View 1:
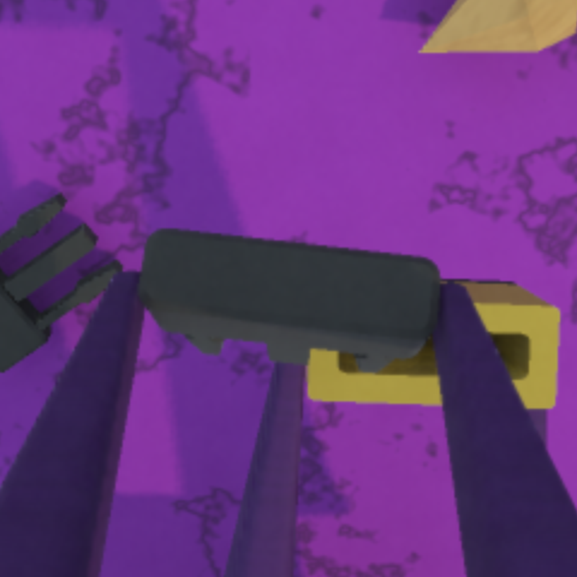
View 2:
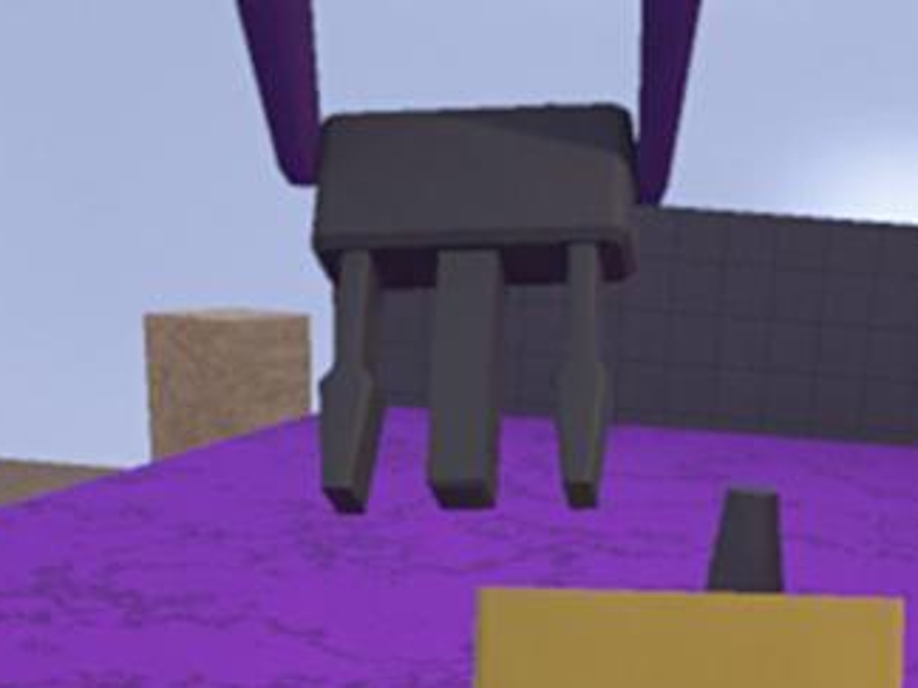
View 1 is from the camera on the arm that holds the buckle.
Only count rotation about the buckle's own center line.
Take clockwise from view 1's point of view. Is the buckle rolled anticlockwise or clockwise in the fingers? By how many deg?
clockwise, 5°

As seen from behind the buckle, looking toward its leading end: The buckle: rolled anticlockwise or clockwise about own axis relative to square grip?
clockwise

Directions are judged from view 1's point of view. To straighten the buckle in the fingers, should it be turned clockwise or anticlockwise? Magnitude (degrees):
anticlockwise, 5°
